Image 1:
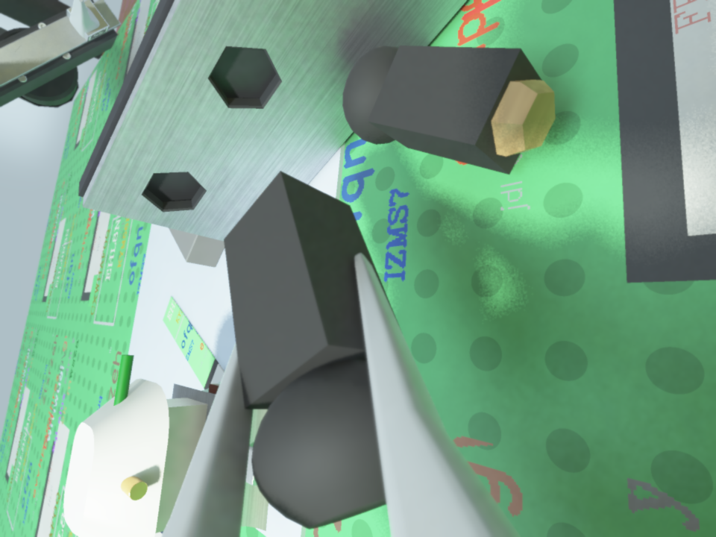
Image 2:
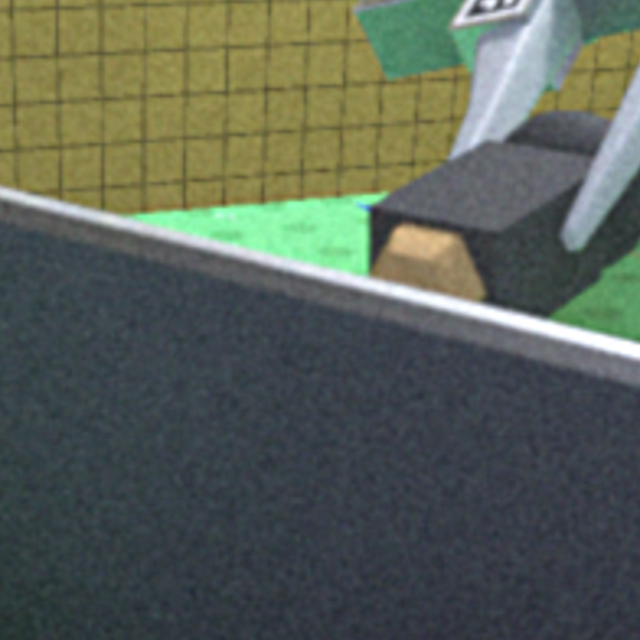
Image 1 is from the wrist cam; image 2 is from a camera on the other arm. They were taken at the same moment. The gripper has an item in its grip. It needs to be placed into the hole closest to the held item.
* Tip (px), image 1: [283, 202]
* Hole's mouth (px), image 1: [246, 79]
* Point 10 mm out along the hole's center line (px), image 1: [251, 96]
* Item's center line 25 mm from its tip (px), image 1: [303, 280]
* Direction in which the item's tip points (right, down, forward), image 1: [-0.29, -0.78, 0.55]
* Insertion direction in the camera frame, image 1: [-0.33, -0.80, 0.51]
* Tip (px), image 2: [409, 294]
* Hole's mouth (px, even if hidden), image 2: [191, 426]
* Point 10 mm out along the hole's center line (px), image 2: [233, 405]
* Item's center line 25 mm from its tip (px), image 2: [482, 248]
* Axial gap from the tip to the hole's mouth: 61 mm
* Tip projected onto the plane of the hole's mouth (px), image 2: [184, 408]
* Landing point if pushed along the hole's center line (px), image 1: [241, 73]
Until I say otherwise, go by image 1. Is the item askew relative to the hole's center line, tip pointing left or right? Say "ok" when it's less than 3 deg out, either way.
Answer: ok
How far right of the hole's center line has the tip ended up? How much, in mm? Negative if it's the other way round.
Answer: -1
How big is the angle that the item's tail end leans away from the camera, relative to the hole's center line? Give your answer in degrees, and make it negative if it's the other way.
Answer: -3
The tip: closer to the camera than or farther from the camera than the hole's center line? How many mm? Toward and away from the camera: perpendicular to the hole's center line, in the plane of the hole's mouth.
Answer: 3 mm closer
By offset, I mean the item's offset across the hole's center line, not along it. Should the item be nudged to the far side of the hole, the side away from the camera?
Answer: Yes
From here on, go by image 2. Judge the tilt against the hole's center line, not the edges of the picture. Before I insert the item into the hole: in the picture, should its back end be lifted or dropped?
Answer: Dropped
